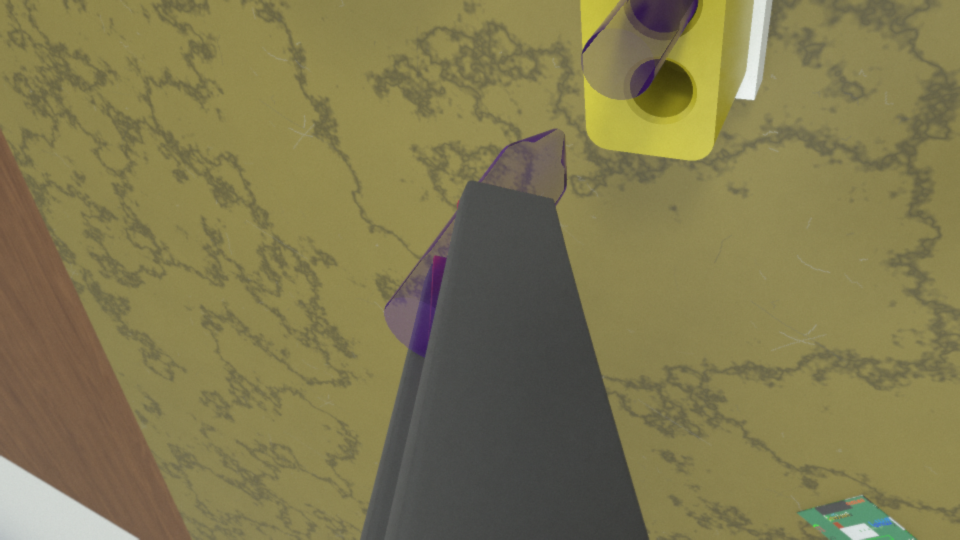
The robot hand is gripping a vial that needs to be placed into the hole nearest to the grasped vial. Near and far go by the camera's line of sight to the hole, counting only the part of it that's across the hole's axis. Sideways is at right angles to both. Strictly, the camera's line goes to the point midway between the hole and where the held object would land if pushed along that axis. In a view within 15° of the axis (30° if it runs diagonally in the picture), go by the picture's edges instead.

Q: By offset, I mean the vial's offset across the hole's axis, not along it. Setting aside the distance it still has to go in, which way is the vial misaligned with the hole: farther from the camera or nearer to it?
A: Nearer

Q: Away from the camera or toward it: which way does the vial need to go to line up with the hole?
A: away

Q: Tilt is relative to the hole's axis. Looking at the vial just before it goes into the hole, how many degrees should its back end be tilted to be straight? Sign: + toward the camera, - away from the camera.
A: +2°

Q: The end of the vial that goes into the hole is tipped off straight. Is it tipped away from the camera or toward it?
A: toward

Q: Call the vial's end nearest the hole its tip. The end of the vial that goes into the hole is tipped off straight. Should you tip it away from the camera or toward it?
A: away

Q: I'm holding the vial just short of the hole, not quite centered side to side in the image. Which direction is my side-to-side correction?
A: Rightward.

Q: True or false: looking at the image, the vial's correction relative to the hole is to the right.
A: True
